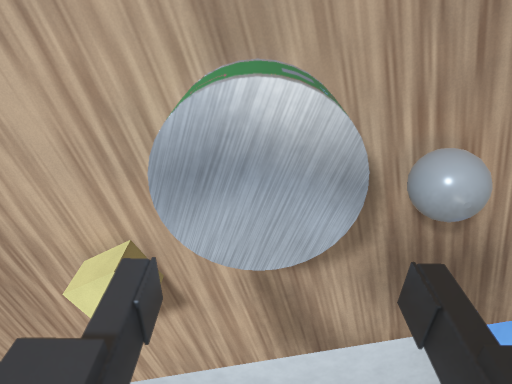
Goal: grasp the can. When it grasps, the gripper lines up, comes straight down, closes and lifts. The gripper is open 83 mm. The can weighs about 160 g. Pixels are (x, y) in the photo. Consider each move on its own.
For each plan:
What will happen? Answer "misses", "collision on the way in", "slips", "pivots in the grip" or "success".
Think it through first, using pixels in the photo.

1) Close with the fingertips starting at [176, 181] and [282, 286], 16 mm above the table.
Way in: a finger hits the can at [183, 190].
Answer: collision on the way in

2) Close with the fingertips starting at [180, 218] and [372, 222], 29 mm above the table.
Way in: a finger hits the can at [174, 206].
Answer: collision on the way in
